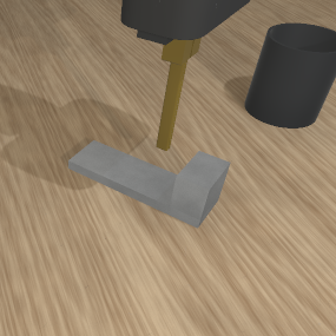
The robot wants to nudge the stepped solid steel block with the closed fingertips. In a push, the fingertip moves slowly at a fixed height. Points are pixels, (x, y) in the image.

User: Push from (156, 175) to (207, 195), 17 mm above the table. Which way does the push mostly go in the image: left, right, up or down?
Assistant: right

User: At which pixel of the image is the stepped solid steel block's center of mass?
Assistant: (164, 181)

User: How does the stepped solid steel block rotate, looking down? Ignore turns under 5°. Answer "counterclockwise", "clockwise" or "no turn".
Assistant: no turn
